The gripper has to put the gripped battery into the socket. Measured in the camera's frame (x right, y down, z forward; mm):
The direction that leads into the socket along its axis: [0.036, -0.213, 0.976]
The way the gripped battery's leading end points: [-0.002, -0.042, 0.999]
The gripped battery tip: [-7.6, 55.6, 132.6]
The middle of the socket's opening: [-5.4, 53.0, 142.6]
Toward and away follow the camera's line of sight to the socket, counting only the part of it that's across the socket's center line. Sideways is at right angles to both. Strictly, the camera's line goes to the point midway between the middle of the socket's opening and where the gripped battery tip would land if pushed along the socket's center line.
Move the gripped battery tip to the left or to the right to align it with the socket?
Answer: right
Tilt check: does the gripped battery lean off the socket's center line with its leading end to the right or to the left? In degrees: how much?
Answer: 1° left
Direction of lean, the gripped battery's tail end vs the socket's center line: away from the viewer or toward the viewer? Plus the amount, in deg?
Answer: 10° toward
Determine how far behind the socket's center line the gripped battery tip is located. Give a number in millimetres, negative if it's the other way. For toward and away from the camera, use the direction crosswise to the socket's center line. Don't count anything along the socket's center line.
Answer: 0.7
